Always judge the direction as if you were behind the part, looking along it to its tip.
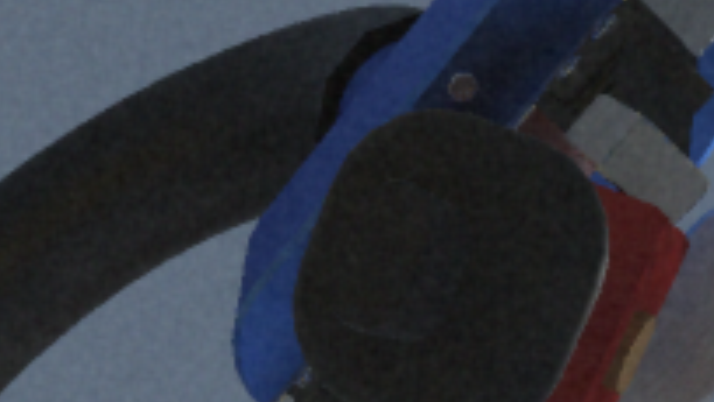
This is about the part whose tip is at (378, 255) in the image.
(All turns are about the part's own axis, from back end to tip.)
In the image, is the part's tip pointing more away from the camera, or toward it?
Toward

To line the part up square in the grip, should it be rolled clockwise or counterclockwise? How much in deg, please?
20.4° counterclockwise

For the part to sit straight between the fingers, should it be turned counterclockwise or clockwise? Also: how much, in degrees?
20.4° counterclockwise
